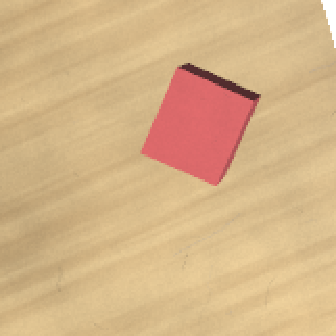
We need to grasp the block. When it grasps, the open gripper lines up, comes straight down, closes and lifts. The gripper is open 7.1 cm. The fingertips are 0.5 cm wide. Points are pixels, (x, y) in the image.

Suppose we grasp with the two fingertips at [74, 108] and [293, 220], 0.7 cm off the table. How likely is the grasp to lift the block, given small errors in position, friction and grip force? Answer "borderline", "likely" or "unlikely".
borderline
